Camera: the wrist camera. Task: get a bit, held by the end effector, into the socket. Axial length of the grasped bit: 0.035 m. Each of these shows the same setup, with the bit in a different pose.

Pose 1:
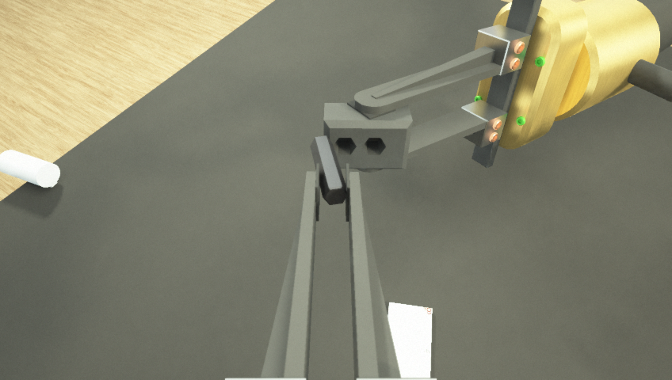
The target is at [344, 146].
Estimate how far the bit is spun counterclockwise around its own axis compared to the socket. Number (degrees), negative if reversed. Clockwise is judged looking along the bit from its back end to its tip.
+2

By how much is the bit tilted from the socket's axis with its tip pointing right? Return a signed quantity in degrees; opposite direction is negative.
-10

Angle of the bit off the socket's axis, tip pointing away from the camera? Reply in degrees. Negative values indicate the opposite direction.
+1

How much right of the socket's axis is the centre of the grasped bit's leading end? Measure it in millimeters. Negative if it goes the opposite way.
-9.9
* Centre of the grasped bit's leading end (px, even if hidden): [321, 144]

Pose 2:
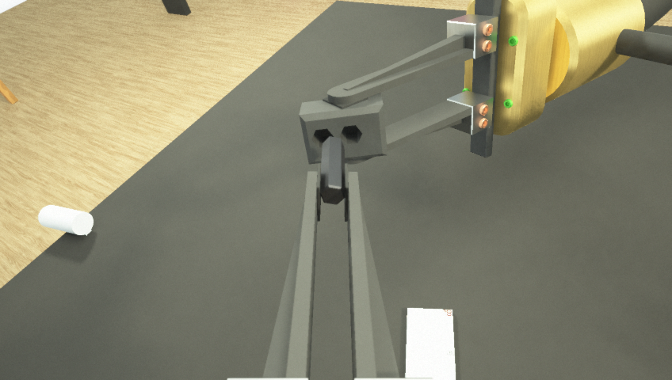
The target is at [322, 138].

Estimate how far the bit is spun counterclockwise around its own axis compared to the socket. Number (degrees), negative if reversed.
-20

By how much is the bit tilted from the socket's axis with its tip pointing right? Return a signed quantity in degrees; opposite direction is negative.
-1

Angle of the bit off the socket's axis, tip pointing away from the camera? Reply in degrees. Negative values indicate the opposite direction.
-4

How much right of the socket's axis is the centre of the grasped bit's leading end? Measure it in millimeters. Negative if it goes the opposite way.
+4.7
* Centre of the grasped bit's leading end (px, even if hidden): [333, 145]

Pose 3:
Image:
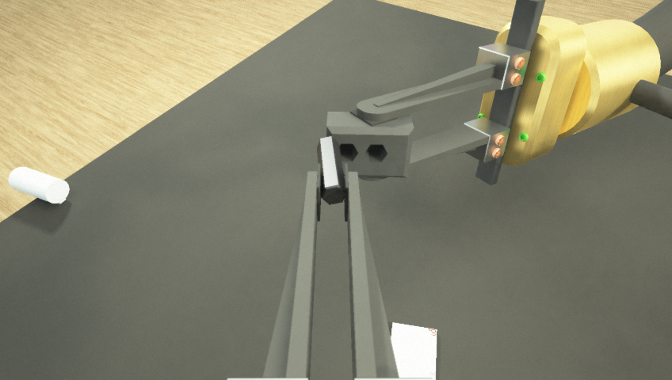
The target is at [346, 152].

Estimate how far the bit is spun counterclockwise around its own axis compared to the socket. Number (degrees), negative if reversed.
+12

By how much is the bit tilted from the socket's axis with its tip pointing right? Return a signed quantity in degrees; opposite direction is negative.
-6

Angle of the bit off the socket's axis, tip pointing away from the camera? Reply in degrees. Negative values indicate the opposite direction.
-2

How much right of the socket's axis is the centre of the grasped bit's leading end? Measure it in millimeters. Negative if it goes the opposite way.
-8.2
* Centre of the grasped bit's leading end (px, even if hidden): [327, 145]

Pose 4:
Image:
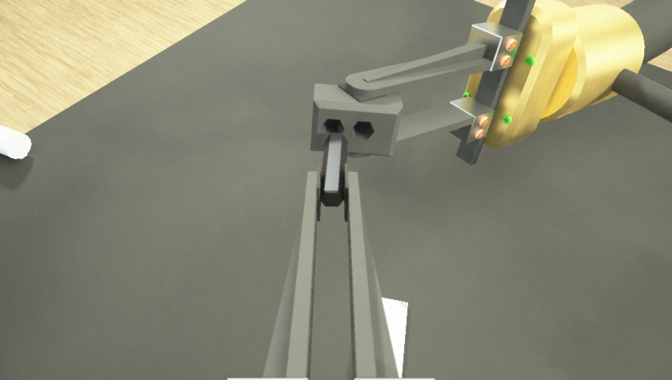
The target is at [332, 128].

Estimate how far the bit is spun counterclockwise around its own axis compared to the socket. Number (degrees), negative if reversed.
+6

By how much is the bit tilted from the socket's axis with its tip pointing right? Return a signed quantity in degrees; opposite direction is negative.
+3

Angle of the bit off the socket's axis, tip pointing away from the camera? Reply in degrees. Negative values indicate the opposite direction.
-5

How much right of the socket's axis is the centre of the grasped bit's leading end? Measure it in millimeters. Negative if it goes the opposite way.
+1.5
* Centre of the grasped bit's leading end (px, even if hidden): [336, 140]

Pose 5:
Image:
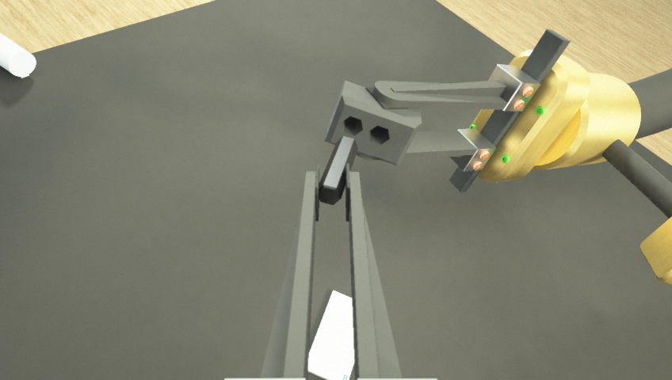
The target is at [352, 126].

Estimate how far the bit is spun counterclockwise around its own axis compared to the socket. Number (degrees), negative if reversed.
+10

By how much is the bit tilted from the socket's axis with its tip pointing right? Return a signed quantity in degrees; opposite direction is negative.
+7

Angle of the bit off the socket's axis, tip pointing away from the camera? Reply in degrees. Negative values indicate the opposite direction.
0

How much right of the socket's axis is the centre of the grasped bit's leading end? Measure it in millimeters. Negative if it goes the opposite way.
-0.9
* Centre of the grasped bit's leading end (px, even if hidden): [347, 144]
